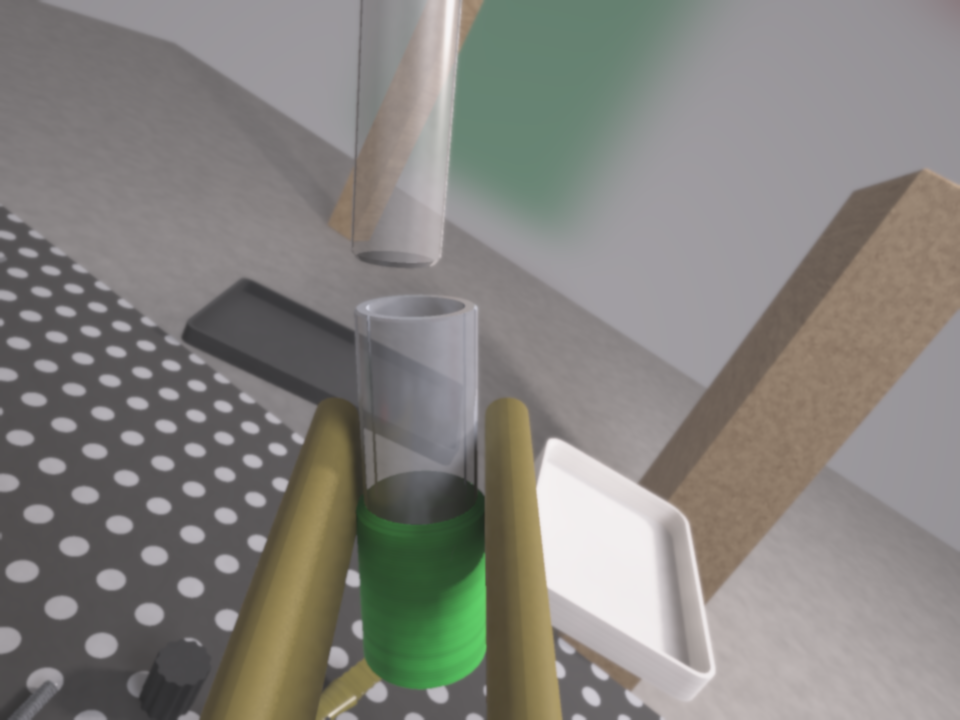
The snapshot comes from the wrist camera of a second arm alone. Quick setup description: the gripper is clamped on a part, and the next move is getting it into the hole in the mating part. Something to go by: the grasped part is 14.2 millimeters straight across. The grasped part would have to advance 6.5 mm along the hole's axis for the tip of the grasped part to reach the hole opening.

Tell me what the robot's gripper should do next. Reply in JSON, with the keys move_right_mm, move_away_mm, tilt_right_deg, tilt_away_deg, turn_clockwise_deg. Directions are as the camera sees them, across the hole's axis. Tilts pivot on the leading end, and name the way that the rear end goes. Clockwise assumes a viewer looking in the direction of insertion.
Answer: {"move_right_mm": 2.9, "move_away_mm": -5.6, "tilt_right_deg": -5, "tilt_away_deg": 4, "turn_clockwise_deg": 0}
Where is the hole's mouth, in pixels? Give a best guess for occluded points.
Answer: (416, 306)
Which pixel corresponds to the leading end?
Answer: (395, 259)
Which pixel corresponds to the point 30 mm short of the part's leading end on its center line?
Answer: (408, 53)
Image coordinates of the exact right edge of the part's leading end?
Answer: (435, 262)
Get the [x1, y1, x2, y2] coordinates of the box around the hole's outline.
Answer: [366, 296, 464, 317]
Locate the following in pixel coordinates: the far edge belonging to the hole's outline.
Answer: (415, 296)
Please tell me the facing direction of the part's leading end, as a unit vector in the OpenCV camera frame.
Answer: [-0.10, 0.94, 0.33]
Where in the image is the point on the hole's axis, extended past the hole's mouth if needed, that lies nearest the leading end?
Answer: (415, 264)
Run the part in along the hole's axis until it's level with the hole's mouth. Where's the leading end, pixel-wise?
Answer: (397, 299)
